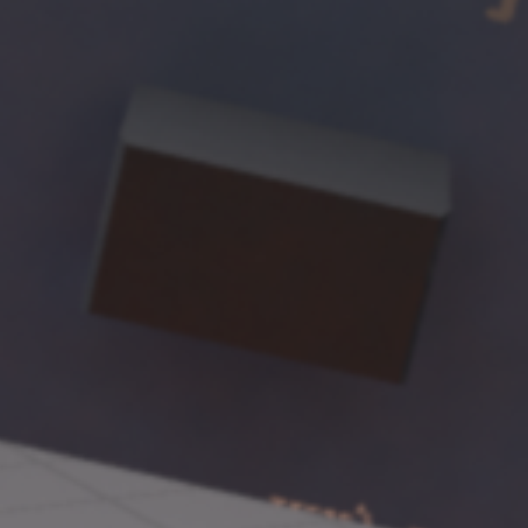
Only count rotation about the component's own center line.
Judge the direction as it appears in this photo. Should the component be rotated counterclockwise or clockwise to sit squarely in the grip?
Counterclockwise
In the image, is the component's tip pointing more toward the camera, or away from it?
Toward
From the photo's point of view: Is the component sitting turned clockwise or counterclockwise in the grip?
Clockwise
